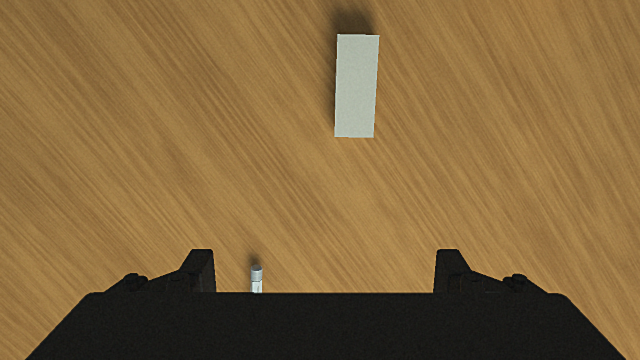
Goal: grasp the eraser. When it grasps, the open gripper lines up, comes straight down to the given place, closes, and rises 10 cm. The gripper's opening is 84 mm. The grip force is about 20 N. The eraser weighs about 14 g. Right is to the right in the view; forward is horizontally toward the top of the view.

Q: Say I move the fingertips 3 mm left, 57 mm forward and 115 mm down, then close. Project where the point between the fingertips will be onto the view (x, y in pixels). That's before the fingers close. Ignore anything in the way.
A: (319, 89)

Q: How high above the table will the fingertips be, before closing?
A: 8 mm

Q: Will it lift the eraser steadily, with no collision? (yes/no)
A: yes
